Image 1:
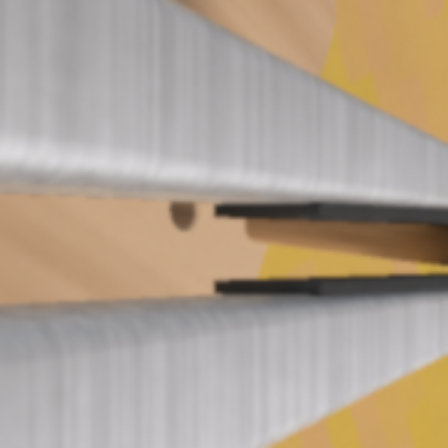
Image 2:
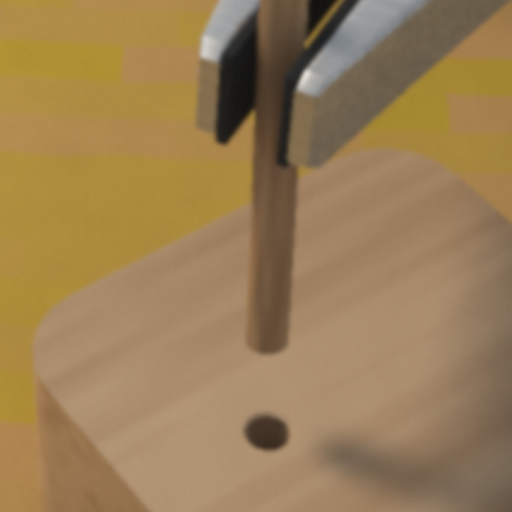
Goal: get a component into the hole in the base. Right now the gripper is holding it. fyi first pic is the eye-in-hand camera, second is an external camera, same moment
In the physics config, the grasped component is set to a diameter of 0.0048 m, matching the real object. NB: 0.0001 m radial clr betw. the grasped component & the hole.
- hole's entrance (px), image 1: x=185, y=209
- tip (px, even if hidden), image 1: x=257, y=223
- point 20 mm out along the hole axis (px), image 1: x=319, y=208
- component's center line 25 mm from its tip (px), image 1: x=413, y=241
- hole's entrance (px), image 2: x=268, y=431
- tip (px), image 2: x=266, y=343
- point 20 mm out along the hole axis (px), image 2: x=277, y=317
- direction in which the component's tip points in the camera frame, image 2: [0.02, 0.83, 0.55]
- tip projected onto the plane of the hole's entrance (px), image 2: x=261, y=412
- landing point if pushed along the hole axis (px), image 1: x=174, y=223
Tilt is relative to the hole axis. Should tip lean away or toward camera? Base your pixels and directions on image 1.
toward
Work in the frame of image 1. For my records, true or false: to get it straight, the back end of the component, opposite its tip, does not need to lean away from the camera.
False
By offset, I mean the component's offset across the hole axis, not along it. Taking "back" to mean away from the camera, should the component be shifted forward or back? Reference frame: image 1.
back
